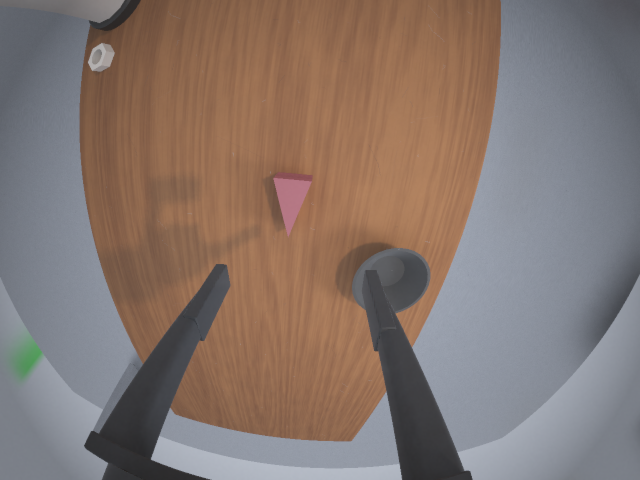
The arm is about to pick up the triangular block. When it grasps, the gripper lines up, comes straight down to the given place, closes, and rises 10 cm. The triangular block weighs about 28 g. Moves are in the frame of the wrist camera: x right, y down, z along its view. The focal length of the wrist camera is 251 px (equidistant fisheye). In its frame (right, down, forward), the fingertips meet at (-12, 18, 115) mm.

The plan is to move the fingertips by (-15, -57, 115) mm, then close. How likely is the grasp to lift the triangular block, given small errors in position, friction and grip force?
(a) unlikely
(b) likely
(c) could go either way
c
